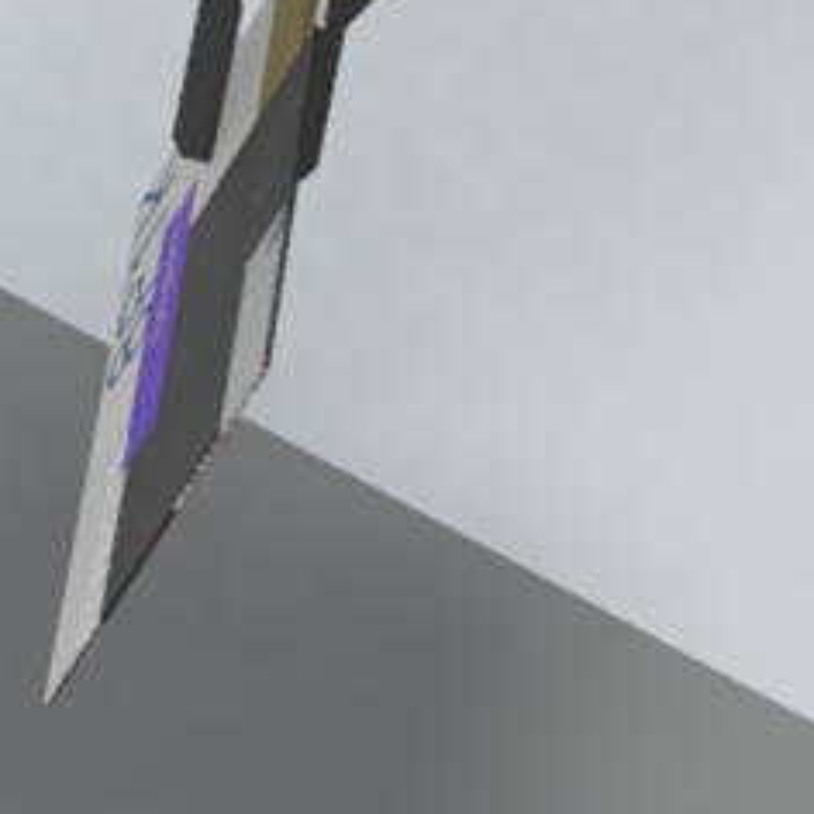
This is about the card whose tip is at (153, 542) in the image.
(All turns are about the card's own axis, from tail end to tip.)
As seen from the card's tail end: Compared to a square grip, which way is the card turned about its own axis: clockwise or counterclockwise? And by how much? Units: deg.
15° counterclockwise
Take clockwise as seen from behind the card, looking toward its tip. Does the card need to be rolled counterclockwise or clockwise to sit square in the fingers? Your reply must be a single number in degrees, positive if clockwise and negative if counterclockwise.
15
